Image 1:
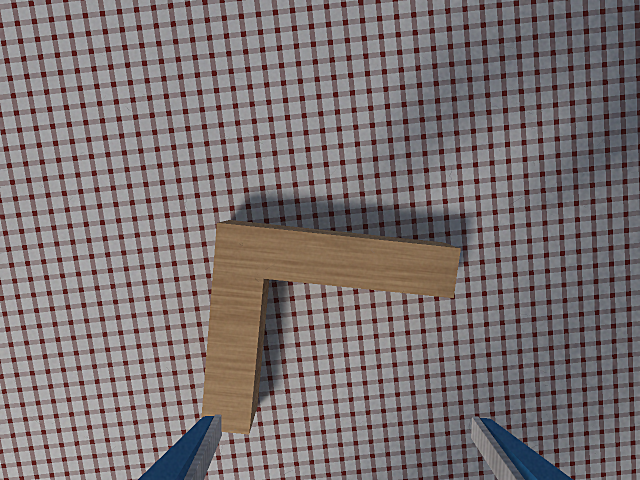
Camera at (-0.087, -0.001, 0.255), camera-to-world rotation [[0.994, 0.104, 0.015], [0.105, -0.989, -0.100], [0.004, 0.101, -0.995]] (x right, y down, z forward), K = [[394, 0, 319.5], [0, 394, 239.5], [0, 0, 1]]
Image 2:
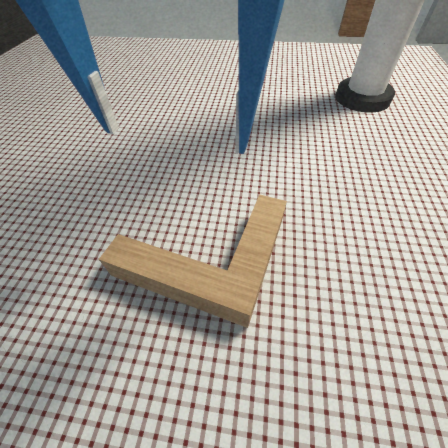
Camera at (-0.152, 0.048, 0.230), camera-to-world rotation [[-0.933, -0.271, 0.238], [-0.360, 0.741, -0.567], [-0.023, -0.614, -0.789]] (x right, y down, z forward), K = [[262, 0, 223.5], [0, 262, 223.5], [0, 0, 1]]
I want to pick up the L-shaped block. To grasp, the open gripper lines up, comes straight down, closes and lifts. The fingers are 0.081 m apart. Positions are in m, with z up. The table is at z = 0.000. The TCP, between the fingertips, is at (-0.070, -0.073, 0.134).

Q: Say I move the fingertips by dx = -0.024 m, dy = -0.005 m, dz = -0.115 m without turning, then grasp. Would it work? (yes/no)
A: no

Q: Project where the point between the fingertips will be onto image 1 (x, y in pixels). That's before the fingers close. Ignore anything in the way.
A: (293, 322)
